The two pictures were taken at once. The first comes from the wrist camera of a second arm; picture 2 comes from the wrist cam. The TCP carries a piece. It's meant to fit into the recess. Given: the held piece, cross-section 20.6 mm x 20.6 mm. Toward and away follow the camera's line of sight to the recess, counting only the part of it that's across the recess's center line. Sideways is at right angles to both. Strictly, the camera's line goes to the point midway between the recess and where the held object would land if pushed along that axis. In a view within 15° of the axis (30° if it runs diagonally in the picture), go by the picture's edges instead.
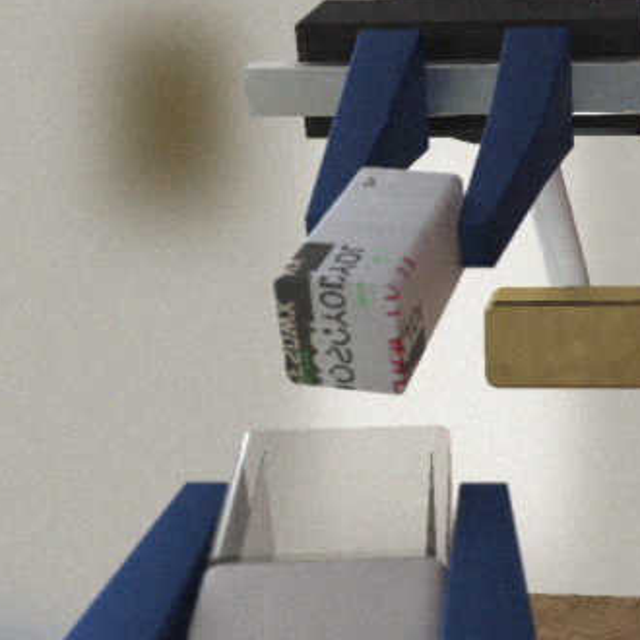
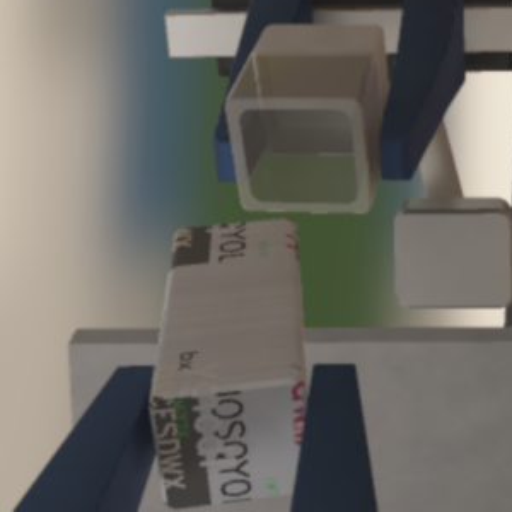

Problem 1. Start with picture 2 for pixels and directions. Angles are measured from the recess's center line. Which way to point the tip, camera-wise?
Toward the camera.
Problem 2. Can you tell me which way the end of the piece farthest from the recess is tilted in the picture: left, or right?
Right
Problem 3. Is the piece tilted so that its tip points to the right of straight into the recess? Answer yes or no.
no
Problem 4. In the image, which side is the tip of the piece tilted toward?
Left
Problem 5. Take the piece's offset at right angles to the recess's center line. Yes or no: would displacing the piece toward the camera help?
Yes
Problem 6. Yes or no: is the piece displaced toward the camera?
No
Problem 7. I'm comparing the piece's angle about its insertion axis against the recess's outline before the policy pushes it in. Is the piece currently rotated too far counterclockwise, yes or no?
No.
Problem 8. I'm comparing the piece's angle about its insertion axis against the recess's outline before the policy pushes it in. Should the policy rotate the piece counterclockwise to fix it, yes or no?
Yes.
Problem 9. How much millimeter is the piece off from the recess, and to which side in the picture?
2.7 mm to the left
